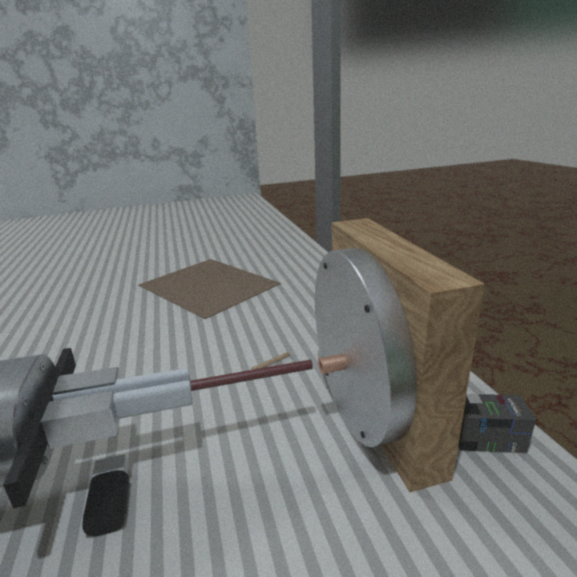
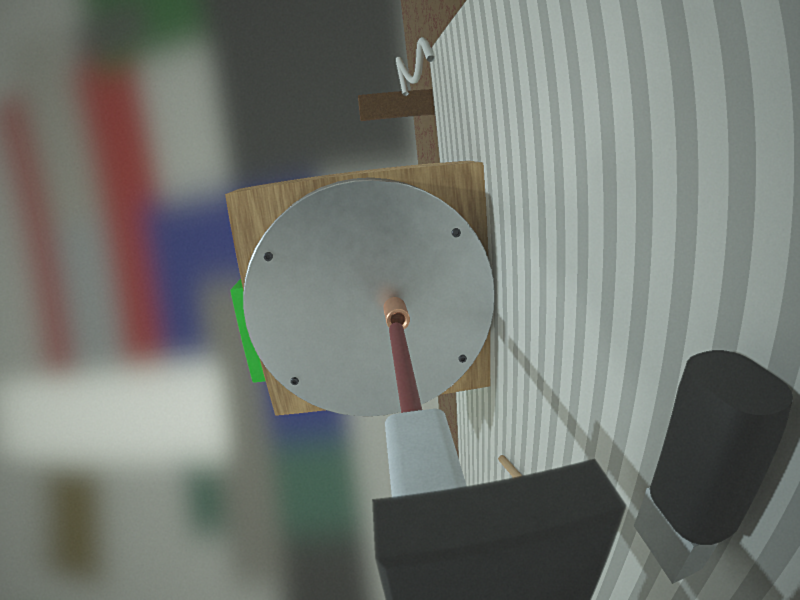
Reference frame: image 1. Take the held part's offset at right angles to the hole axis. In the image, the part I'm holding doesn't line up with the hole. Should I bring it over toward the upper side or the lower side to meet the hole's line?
lower
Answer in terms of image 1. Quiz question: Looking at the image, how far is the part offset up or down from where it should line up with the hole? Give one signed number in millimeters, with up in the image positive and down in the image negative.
+2.5 mm
